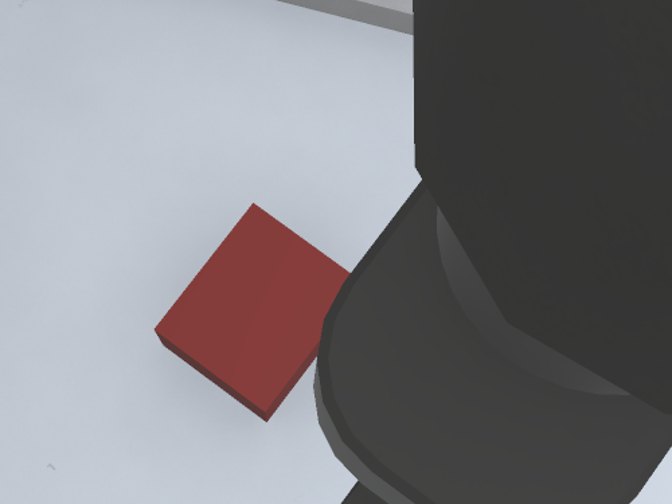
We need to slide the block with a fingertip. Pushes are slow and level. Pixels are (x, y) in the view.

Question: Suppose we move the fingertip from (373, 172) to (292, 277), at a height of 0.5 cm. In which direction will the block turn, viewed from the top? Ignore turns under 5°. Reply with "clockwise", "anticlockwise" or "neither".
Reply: neither
